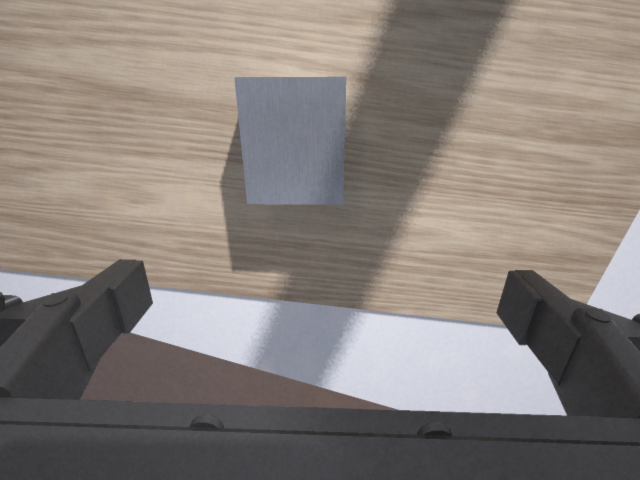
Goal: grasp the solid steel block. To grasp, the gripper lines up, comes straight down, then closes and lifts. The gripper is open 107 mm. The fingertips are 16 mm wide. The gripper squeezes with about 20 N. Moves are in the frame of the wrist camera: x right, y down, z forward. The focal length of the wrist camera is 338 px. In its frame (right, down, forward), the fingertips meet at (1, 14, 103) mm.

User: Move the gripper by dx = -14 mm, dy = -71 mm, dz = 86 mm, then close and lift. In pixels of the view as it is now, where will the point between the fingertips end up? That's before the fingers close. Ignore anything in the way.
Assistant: (297, 138)

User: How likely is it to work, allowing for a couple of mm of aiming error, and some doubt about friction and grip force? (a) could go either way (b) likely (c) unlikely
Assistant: b

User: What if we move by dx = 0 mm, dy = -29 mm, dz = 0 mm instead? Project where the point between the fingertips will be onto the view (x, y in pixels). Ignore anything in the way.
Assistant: (323, 192)

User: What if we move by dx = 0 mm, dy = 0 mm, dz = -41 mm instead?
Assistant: (326, 318)

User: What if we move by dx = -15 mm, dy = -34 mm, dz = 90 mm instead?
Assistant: (296, 205)

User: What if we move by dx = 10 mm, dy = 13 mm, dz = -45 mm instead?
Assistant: (387, 401)
